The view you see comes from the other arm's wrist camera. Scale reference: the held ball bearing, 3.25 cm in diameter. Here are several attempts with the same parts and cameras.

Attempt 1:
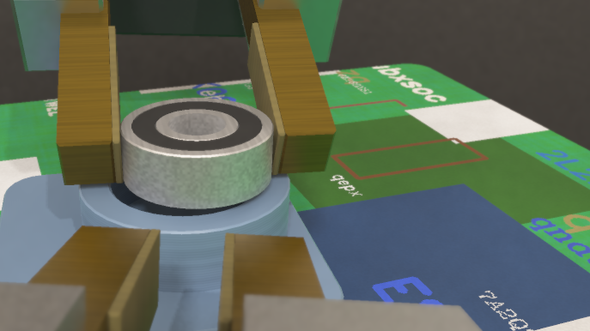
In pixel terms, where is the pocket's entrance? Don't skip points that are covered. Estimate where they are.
[185, 178]
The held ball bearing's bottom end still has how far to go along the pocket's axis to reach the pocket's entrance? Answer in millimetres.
2 mm

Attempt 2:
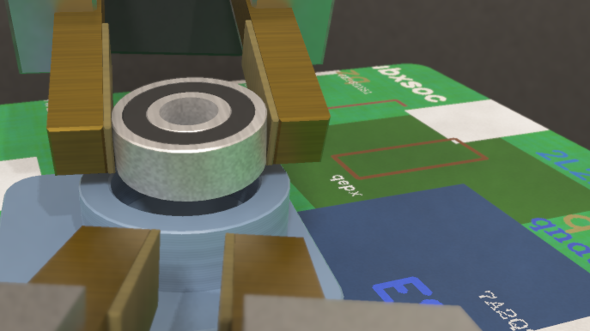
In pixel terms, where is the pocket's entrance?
[185, 178]
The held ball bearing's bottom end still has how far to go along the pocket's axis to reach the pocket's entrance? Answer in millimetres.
6 mm

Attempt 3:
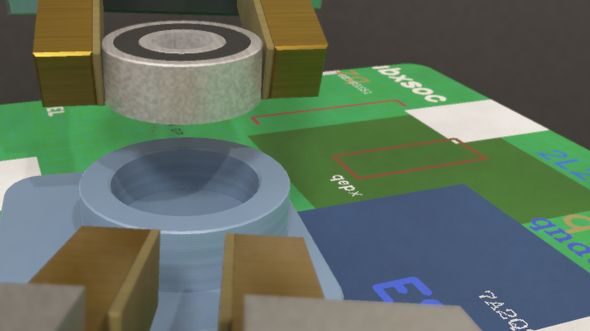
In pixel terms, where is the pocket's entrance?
[185, 178]
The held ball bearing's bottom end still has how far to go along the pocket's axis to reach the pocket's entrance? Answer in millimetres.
19 mm

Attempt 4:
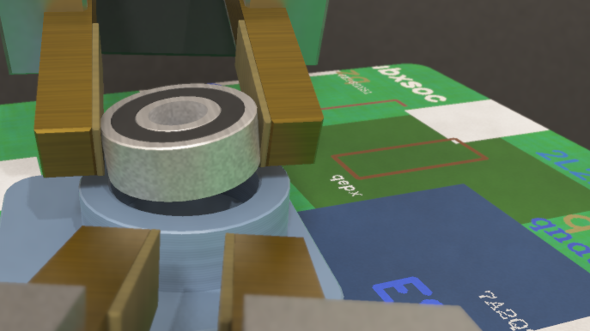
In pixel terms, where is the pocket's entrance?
[185, 178]
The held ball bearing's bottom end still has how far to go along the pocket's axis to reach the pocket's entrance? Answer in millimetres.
6 mm

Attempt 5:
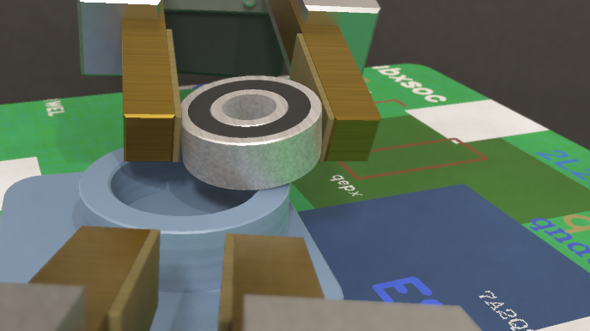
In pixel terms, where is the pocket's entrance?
[185, 178]
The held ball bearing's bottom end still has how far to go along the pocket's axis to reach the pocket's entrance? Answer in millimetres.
2 mm

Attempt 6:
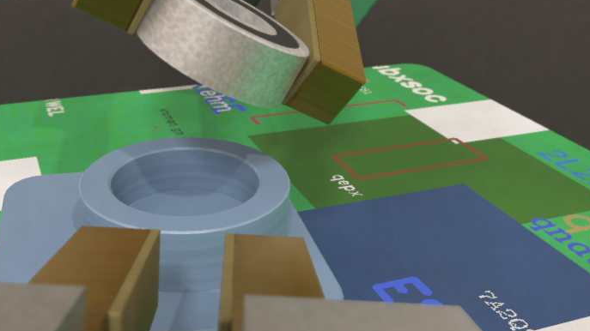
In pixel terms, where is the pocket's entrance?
[185, 178]
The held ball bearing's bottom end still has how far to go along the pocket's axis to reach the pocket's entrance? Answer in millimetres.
27 mm

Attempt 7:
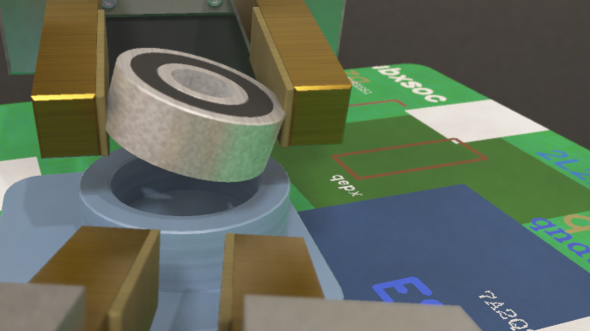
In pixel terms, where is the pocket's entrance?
[185, 178]
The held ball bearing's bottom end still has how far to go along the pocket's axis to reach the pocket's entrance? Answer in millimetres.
16 mm

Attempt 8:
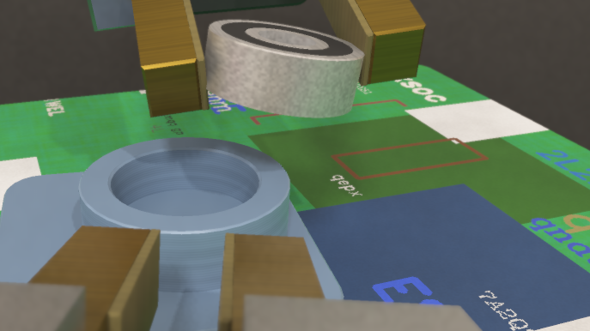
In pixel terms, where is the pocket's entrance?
[185, 178]
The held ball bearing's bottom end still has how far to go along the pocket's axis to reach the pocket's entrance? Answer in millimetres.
20 mm
